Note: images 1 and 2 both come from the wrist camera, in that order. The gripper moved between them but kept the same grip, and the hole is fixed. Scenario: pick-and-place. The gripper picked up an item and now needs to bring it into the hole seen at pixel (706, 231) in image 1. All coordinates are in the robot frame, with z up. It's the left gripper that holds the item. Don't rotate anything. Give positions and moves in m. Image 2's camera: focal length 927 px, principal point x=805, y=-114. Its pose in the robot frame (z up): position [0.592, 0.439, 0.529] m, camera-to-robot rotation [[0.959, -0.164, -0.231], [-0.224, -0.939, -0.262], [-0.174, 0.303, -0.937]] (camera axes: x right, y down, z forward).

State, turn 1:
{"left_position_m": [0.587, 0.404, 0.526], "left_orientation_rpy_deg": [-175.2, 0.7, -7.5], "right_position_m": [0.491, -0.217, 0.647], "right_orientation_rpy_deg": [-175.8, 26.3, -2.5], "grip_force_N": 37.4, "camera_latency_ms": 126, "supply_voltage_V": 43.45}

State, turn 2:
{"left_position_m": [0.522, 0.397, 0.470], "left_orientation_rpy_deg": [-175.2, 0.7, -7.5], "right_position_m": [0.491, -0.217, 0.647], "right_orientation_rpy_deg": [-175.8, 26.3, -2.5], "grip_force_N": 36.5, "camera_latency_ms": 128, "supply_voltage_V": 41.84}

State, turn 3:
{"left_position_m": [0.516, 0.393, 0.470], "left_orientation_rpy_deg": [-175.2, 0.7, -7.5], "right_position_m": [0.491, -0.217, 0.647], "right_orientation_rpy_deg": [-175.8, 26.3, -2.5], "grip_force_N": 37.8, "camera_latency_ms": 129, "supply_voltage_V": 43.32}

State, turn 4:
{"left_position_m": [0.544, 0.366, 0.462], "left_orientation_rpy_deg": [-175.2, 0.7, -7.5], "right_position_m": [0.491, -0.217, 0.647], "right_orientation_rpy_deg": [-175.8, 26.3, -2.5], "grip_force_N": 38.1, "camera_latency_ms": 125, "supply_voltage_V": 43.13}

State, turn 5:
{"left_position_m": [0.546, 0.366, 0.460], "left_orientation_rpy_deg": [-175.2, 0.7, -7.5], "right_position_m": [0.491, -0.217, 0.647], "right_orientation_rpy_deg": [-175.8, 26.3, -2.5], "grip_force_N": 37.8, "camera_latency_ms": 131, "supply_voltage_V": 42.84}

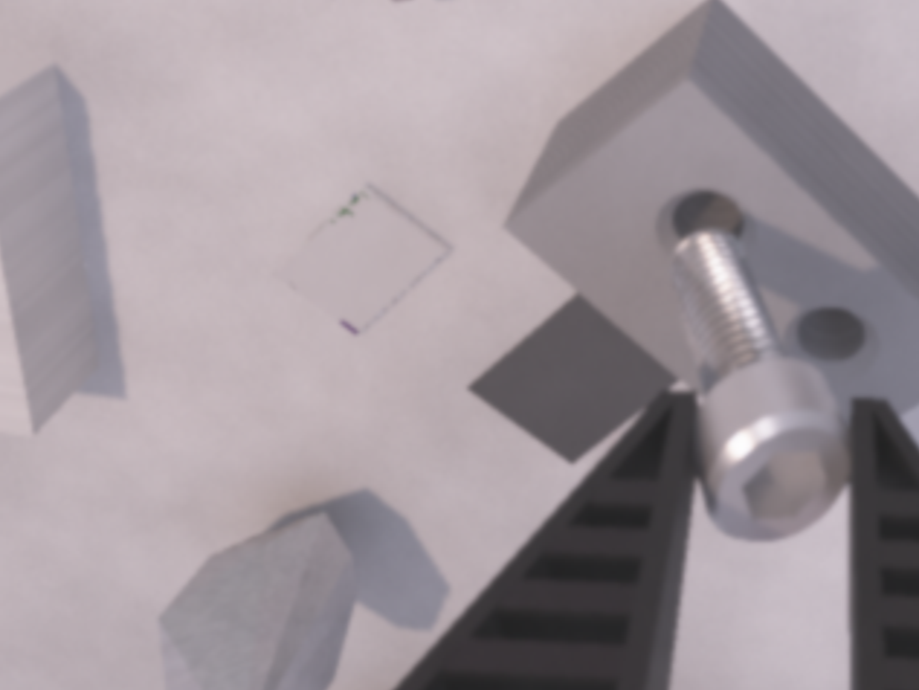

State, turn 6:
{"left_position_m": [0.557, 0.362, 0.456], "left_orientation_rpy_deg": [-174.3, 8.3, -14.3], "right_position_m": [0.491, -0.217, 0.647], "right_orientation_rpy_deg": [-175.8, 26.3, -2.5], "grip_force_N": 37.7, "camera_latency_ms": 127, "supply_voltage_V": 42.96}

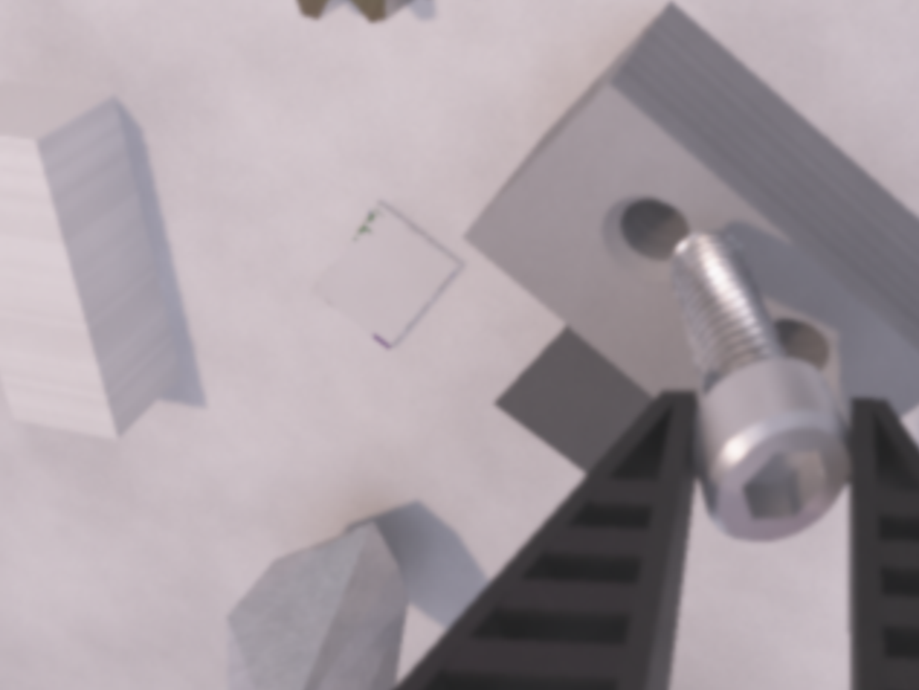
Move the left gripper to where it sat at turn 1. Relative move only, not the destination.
[0.030, 0.042, 0.070]
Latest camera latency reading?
127 ms
